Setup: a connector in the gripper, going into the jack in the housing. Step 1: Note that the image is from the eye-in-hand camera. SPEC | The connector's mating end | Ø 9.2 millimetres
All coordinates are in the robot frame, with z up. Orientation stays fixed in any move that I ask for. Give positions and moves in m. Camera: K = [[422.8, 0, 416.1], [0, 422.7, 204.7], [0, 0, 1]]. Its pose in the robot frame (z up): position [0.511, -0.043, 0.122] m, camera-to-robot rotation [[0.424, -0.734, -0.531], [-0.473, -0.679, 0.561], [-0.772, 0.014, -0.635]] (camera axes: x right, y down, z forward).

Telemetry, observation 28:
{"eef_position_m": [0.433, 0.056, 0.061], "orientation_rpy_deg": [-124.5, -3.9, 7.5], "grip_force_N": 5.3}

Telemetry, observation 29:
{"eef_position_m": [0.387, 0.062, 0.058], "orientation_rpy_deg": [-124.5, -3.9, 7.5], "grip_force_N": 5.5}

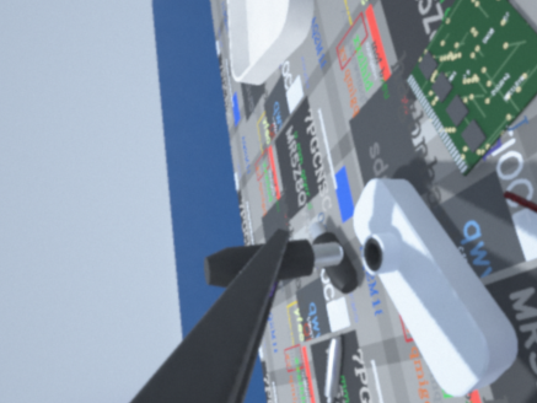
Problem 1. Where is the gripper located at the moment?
[0.387, 0.062, 0.058]

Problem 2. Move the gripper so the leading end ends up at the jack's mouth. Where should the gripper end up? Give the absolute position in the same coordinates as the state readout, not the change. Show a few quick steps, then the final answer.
Now at [0.387, 0.062, 0.058]
Move by [0.006, -0.008, -0.010]
x: 0.387 + 0.006 = 0.393
y: 0.062 - 0.008 = 0.054
z: 0.058 - 0.010 = 0.048
So: [0.393, 0.054, 0.048]
